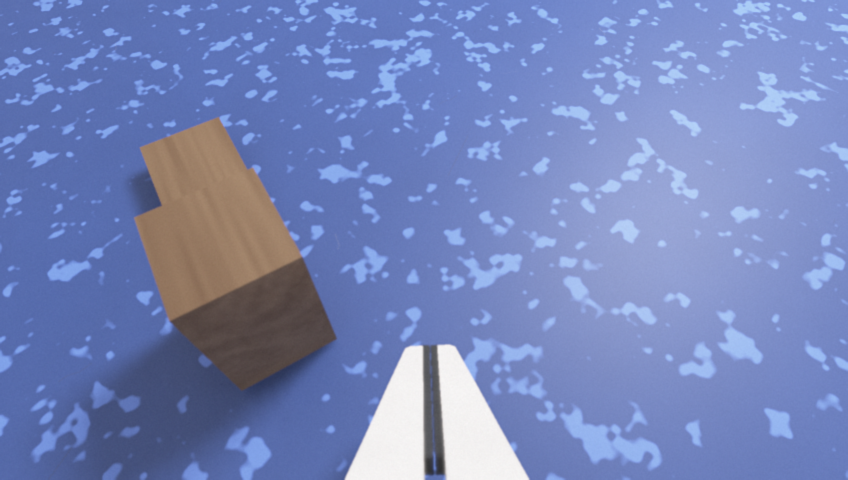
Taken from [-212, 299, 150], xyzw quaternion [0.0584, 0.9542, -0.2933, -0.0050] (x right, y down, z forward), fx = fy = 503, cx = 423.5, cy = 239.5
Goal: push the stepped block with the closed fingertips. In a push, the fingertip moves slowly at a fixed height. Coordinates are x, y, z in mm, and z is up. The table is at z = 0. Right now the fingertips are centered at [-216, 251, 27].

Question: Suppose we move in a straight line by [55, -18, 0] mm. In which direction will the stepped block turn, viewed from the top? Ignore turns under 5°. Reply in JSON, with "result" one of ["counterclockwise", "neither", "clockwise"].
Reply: {"result": "clockwise"}

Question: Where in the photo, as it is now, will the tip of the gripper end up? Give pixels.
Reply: [223, 312]

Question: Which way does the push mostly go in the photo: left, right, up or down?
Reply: left

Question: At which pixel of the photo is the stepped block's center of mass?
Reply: [234, 253]
